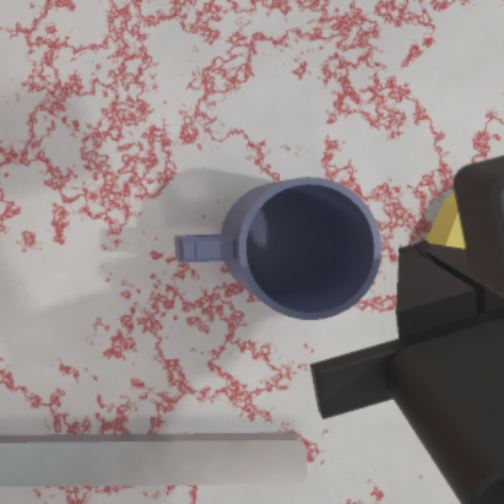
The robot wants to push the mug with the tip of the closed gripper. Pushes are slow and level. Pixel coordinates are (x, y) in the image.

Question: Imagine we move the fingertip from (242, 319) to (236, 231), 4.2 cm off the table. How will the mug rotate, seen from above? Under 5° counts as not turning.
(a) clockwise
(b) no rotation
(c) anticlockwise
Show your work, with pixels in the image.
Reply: In the image, it goes mostly up.
The center of mass is at (279, 244).
The push's line passes left of the center of mass.
Pushing up, left of the center of mass, turns it clockwise.
Answer: a
